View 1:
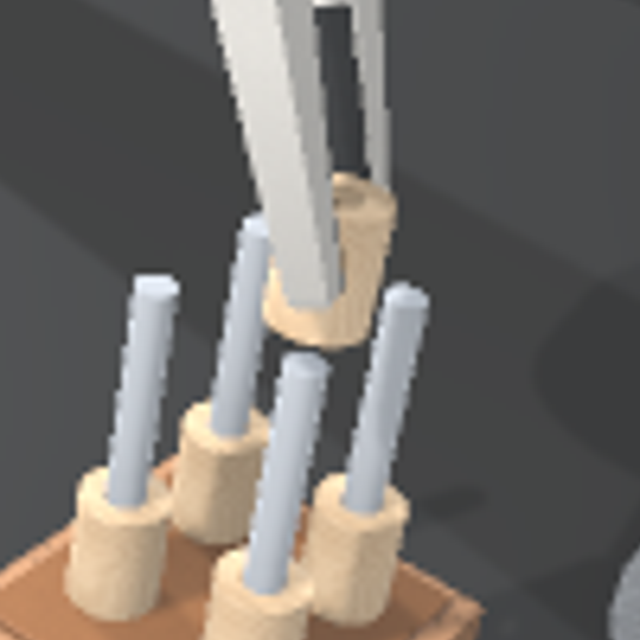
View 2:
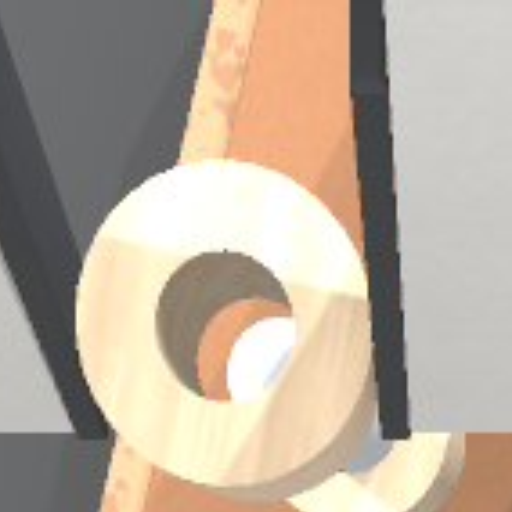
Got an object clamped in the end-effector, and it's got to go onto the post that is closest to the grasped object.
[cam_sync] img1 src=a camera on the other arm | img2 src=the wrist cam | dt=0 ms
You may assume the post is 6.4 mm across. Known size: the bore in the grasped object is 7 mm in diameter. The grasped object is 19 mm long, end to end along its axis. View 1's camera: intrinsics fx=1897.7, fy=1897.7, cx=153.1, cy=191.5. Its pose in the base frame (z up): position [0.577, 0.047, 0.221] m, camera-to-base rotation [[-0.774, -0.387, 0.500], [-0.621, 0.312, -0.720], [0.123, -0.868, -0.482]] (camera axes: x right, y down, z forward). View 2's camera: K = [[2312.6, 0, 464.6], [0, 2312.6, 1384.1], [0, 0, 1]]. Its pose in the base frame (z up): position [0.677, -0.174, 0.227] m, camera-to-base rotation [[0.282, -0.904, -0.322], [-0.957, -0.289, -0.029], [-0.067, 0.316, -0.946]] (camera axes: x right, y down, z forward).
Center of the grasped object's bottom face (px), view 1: [314, 320]
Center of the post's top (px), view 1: [306, 364]
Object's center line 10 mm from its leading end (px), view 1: [328, 257]
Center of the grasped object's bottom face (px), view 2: [257, 364]
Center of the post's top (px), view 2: [279, 375]
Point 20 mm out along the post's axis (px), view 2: [225, 339]
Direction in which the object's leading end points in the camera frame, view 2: [0.00, -0.32, 0.95]
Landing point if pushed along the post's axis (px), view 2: [276, 376]
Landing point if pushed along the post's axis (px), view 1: [306, 365]

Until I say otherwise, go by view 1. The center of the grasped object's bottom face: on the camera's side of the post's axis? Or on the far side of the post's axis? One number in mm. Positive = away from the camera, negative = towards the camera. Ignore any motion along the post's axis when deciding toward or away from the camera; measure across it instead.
-0.2

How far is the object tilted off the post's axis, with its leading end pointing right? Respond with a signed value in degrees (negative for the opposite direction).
-1.0

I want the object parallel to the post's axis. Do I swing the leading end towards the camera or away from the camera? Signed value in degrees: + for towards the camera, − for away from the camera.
-3.7

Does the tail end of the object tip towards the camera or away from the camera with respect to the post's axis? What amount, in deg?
3.7° away
